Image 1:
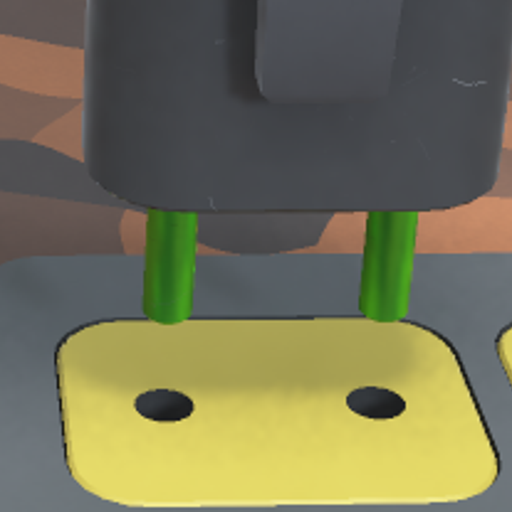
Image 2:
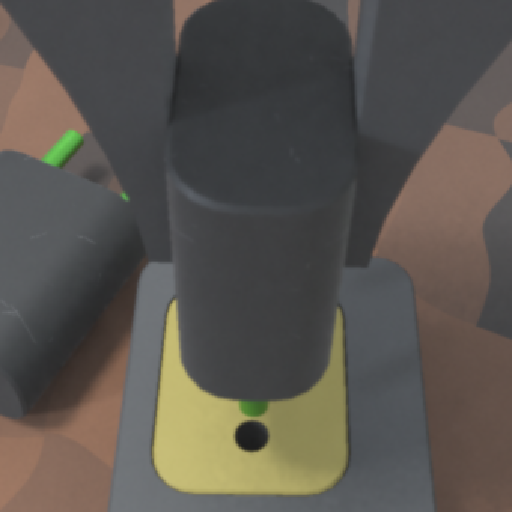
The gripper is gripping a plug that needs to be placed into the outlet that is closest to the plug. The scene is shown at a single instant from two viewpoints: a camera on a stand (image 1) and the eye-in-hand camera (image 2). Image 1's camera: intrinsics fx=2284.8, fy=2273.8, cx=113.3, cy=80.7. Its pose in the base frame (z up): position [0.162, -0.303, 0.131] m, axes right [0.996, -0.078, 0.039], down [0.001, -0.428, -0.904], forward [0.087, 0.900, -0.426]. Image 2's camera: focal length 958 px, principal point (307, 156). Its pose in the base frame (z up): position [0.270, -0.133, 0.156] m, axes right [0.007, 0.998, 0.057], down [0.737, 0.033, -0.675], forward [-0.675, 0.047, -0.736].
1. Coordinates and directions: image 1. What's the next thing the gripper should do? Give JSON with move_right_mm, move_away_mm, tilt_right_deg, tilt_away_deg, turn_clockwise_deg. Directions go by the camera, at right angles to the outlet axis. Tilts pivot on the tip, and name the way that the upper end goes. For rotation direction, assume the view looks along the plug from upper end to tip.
{"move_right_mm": 0.2, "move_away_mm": -0.1, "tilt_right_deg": 0, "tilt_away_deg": 0, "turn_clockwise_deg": 0}
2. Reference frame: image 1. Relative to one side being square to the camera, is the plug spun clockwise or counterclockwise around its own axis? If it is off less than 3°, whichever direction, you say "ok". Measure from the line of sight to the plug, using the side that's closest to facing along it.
Counterclockwise
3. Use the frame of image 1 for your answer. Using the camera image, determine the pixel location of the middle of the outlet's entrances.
(270, 404)
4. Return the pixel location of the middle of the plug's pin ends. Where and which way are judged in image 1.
(275, 313)
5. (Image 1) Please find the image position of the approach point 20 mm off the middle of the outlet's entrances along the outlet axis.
(286, 207)
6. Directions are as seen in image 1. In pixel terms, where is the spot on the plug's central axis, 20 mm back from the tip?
(291, 108)
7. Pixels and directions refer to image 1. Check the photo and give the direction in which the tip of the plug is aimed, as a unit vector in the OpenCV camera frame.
[-0.04, 0.90, 0.42]
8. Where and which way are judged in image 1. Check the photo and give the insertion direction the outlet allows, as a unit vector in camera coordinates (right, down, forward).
[-0.04, 0.90, 0.43]
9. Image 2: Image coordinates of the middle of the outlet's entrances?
(253, 380)
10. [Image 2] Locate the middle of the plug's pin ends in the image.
(255, 348)
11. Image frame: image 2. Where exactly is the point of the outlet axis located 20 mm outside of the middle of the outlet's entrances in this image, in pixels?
(255, 310)
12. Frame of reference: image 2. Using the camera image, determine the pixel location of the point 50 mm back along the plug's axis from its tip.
(263, 117)
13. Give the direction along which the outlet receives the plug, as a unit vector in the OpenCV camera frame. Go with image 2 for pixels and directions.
[-0.06, 0.67, 0.74]
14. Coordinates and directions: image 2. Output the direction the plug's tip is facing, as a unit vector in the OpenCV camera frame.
[-0.06, 0.67, 0.74]
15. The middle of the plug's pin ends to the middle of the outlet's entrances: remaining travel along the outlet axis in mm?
9.3 mm
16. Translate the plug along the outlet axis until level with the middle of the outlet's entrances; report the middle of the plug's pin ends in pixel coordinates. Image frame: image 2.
(254, 379)
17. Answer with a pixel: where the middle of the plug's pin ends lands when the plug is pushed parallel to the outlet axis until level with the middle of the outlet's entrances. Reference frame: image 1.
(268, 403)
